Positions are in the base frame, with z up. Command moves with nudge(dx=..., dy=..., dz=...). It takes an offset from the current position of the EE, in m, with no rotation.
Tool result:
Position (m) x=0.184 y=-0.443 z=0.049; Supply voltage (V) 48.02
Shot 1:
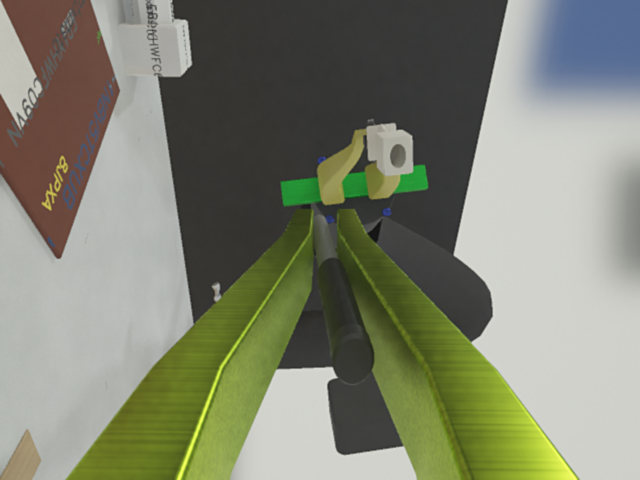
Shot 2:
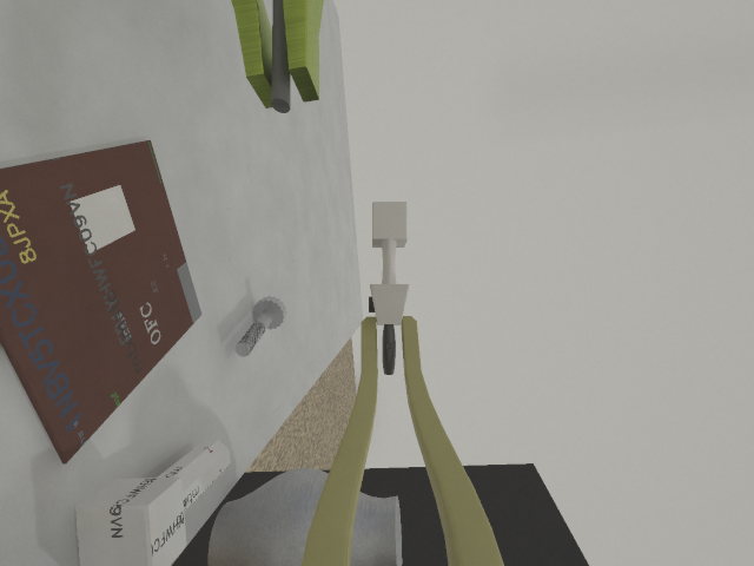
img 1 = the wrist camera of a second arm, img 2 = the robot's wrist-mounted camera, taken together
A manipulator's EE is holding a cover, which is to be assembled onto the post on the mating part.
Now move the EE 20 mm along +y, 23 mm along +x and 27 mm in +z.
nudge(dx=0.023, dy=0.020, dz=0.027)

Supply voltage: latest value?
48.02 V
